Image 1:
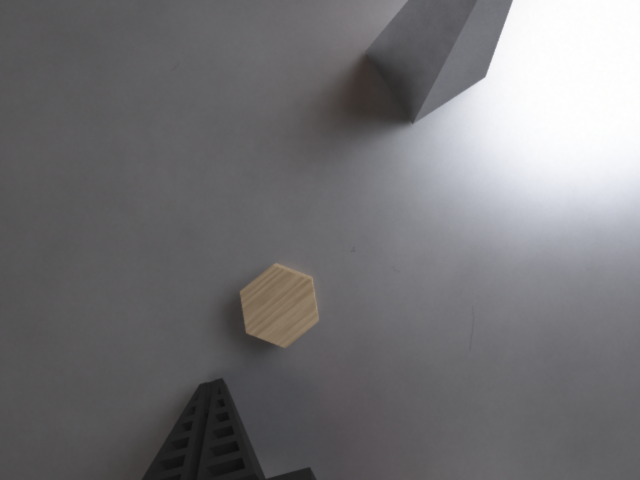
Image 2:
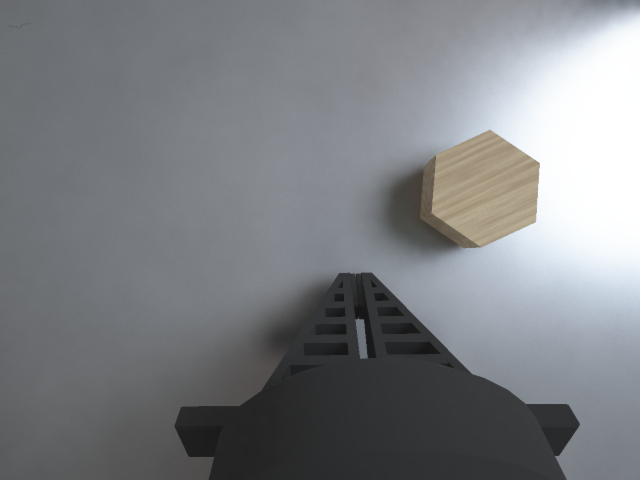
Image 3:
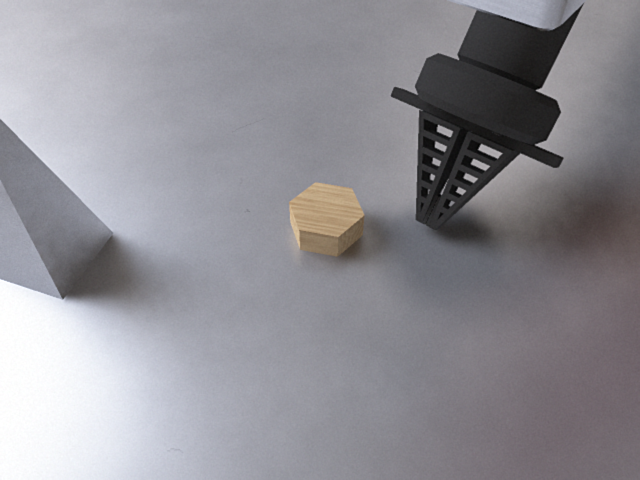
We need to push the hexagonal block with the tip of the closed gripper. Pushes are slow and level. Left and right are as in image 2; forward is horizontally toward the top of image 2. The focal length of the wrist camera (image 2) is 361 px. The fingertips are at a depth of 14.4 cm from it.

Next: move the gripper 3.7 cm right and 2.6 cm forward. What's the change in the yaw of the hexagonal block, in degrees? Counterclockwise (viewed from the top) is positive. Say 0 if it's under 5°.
0

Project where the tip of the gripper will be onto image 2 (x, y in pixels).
(447, 213)
